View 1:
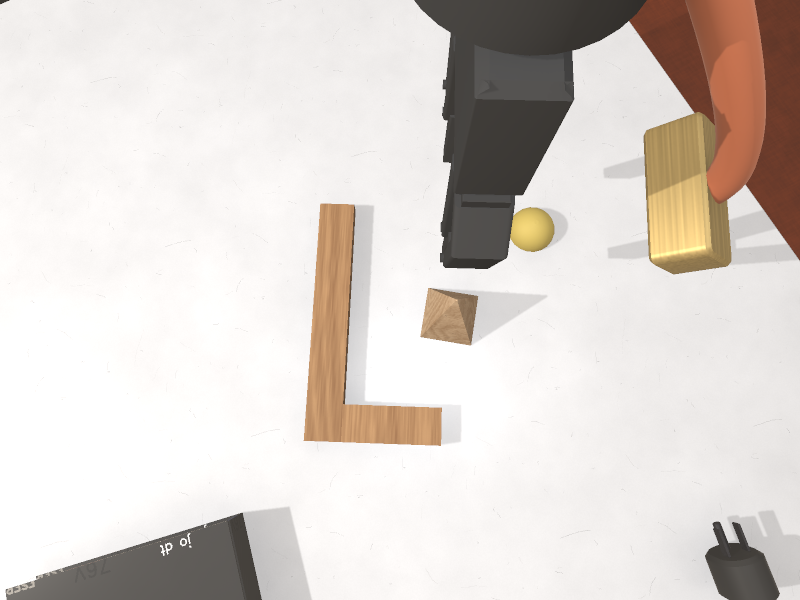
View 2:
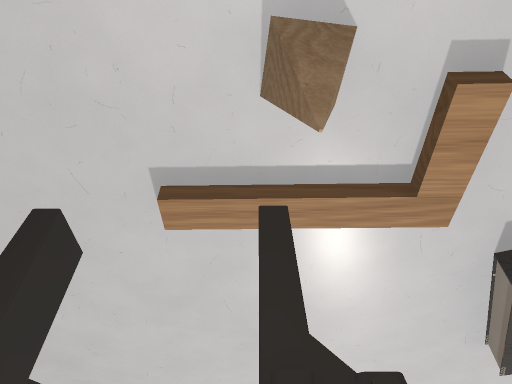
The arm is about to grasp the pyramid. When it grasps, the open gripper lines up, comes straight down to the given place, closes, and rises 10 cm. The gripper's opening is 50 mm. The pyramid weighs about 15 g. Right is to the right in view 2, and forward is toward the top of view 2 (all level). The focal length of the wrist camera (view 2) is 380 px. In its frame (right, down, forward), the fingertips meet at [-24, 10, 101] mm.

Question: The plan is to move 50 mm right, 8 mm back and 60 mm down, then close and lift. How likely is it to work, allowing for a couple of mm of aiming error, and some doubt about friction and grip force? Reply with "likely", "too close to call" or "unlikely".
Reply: likely

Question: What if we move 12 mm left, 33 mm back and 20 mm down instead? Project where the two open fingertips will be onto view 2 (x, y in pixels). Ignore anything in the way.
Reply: [87, 251] and [224, 249]
